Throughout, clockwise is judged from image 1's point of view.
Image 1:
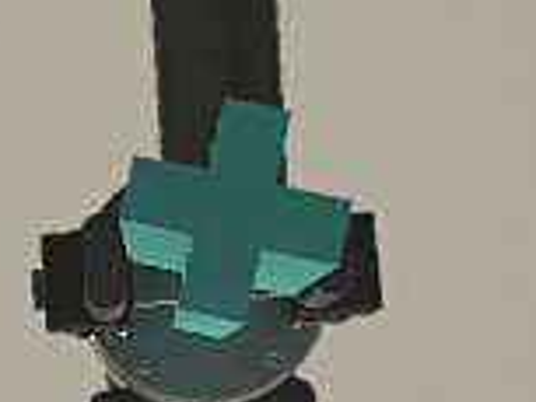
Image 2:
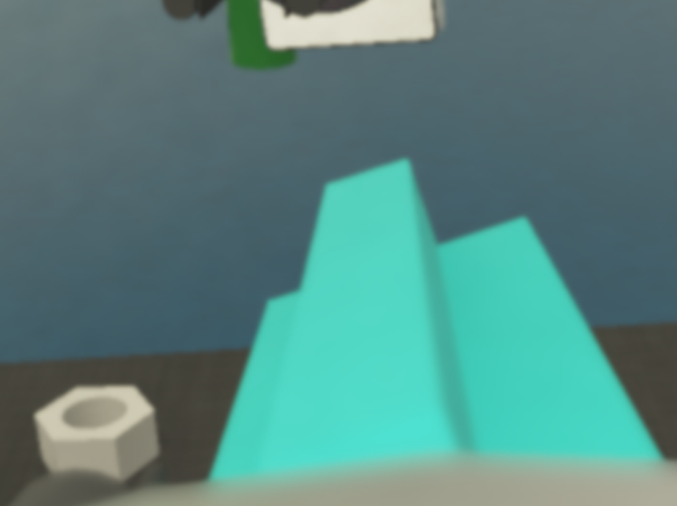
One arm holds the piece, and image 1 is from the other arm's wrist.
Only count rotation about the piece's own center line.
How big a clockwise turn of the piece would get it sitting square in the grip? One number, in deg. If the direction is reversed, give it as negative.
-17
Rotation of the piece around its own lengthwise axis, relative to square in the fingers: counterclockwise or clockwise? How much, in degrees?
17° clockwise
